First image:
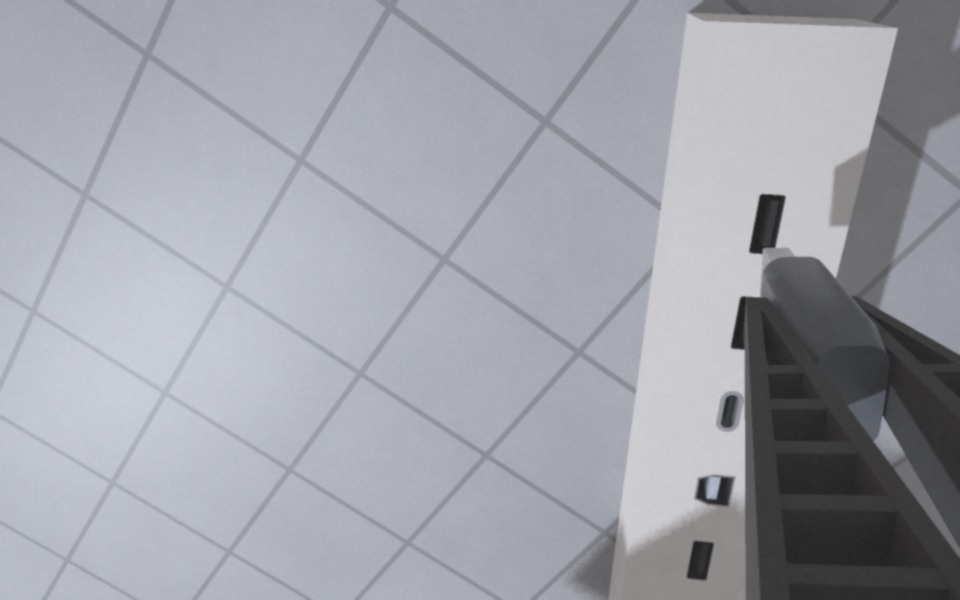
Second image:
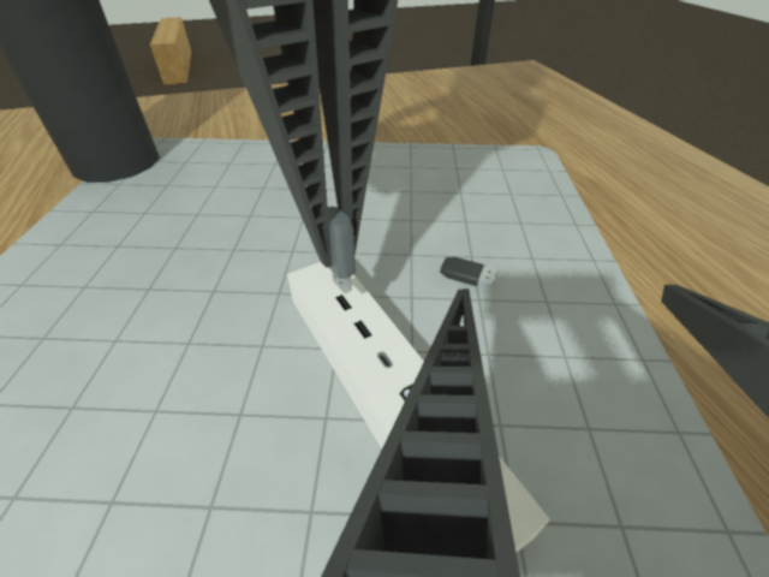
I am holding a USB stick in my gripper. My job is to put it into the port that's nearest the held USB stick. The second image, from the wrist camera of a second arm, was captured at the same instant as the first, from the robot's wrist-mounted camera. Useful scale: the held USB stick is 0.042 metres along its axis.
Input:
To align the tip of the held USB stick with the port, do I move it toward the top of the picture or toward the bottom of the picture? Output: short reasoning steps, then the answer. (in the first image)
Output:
Tip at x=773, y=278, port at x=767, y=224
Gap along the axis ≈ 17.0 mm
Pushed straight in, it lands at x=754, y=246
Its miss has a component of 21.9 px toward the bottom of the picture
Scale that way ≈ 4.78 px/mm
Offset = 21.9 / 4.78 = 4.6 mm
=> Up
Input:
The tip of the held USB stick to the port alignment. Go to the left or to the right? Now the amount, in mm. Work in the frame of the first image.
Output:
1.8 mm right
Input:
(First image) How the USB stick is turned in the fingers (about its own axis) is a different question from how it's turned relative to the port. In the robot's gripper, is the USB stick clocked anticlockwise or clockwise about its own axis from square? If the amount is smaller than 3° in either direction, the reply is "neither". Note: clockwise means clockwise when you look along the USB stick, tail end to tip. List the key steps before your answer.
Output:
Across its tip, its midline runs from x=760, y=279 to x=786, y=278
Square in the fingers, that would run from x=760, y=279 to x=786, y=278
So it's rolled about 0°
=> neither
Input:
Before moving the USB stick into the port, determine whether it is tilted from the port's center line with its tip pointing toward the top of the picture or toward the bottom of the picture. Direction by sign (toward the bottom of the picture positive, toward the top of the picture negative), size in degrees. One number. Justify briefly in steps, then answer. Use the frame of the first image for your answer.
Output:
Tip at x=773, y=278
30 mm back along its center line: x=821, y=355
If it were straight, that would be at x=821, y=359
The difference has a component of 4.3 px toward the top of the picture
At about 6.22 px/mm, that's 4.3 / 6.22 = 0.7 mm
Its tail end leans asin(0.7 / 30) = 1° that way, so its tip points toward the bottom of the picture
=> 1
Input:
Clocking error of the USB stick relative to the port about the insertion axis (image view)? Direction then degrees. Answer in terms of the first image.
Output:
CCW 6 deg
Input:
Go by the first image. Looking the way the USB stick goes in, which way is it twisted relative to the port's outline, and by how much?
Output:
Counterclockwise, 6°
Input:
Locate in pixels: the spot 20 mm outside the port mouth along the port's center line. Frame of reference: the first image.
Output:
x=792, y=261
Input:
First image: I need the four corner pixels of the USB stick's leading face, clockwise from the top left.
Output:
x=762, y=247, x=789, y=247, x=784, y=308, x=758, y=309
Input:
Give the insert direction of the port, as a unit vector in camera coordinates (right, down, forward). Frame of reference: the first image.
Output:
[0.13, -0.41, 0.90]
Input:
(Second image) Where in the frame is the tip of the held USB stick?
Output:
x=342, y=286
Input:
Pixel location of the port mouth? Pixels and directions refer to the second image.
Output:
x=343, y=302
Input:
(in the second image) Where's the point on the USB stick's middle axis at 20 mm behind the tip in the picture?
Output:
x=338, y=255
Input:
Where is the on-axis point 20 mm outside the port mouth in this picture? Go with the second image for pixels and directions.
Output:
x=340, y=275
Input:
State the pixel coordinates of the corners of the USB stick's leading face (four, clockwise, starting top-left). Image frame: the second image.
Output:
x=332, y=281, x=339, y=278, x=352, y=290, x=345, y=294
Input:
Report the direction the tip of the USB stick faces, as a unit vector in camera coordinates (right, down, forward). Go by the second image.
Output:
[0.01, 0.73, 0.68]
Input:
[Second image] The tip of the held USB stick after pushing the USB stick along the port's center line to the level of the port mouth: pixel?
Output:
x=344, y=309
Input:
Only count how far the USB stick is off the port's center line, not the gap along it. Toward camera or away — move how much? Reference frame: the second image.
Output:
4.9 mm away from the camera.
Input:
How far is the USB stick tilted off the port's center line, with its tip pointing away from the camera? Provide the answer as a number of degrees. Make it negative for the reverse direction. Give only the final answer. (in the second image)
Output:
-1
